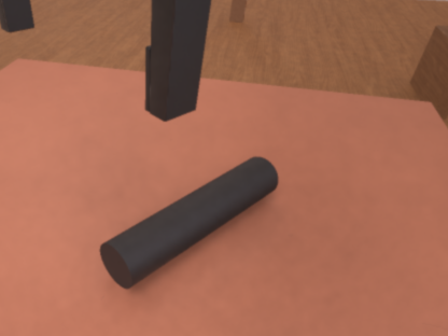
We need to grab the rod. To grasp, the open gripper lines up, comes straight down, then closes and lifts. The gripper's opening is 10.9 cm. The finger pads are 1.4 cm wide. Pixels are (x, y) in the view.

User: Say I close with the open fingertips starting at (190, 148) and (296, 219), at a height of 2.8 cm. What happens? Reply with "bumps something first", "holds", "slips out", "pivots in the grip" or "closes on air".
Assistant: slips out
